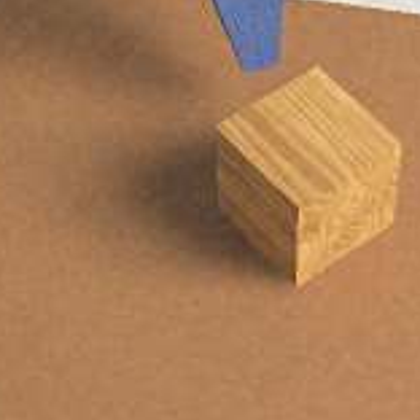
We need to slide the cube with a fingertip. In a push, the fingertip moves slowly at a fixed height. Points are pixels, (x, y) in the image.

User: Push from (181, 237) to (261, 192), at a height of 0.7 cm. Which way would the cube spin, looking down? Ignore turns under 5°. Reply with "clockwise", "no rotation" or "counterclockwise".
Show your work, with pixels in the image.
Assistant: In the image, it goes mostly right.
The center of mass is at (306, 175). Projected to the push's height, it's at (305, 204).
The push's line passes above the center of mass.
Pushing right, above the center of mass, turns it clockwise.
Answer: clockwise
